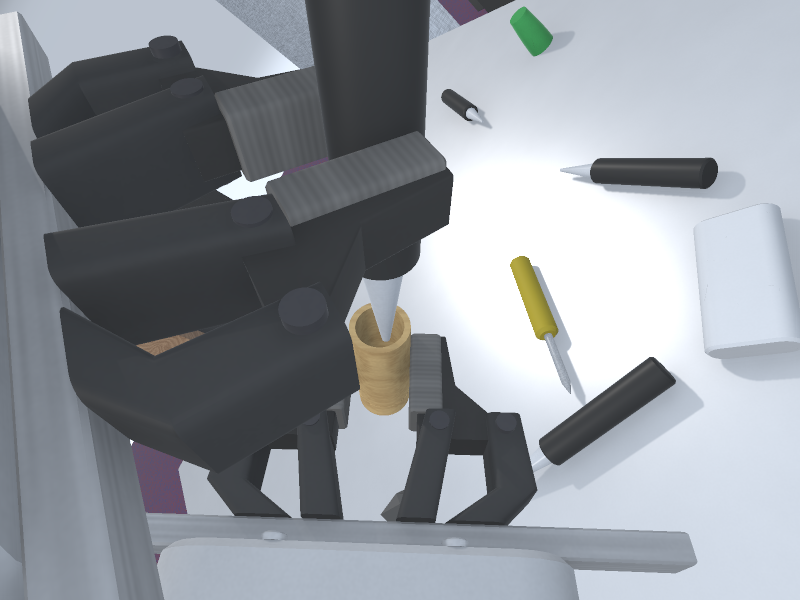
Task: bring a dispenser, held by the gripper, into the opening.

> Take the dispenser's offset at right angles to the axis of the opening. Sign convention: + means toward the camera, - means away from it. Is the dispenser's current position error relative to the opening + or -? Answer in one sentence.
The error is +.
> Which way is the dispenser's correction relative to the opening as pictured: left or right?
Left
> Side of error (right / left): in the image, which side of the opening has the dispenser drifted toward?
Right
